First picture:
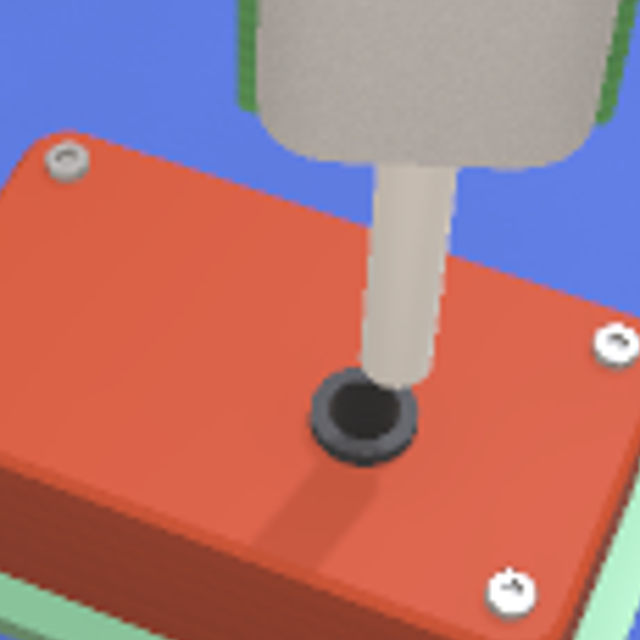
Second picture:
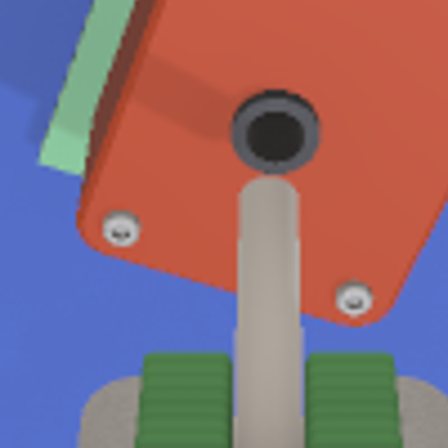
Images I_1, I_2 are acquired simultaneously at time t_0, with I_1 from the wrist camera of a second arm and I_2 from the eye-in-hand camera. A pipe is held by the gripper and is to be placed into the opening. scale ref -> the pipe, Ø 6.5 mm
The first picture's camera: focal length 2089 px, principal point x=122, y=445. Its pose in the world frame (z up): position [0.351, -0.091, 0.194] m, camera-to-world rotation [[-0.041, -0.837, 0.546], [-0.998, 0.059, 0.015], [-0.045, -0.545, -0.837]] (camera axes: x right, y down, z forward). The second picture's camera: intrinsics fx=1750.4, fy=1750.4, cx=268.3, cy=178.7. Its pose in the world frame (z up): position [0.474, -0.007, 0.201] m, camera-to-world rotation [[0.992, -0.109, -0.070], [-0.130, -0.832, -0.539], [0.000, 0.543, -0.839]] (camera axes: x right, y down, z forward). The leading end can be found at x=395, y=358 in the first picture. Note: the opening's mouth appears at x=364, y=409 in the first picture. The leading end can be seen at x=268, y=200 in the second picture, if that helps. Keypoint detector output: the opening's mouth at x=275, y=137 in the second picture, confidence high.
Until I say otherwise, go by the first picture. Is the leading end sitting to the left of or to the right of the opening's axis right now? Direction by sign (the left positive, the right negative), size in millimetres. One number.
-2
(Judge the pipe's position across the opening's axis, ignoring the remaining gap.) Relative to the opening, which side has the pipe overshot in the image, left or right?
Right
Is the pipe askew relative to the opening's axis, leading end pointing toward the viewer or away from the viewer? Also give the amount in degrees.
0°
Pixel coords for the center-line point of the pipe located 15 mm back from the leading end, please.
x=407, y=256
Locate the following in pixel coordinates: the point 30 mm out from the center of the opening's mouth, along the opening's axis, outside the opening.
x=383, y=207
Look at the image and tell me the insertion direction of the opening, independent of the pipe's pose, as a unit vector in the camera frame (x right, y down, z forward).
[0.04, 0.54, 0.84]
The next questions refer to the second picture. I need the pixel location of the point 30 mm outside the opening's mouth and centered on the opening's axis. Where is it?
x=276, y=293
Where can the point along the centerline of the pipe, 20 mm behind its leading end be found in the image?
x=268, y=309
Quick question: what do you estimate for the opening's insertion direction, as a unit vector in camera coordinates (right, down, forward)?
[0.00, -0.54, 0.84]
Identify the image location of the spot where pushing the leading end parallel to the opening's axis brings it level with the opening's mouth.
x=268, y=154
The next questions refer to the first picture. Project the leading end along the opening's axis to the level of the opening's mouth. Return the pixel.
x=389, y=418
